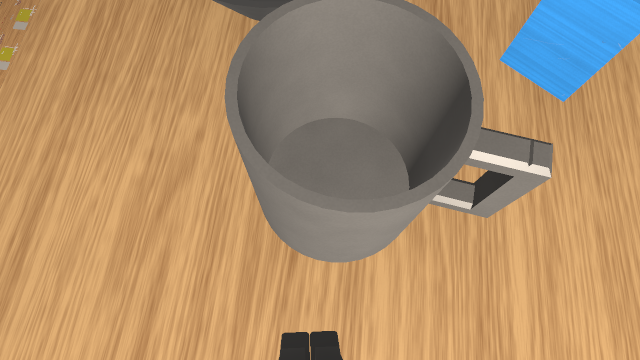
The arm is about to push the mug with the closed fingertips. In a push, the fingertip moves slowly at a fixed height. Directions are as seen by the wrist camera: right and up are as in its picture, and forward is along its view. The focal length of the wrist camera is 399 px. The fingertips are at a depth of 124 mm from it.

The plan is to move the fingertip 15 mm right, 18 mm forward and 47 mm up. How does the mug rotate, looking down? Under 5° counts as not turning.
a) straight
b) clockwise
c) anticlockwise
a
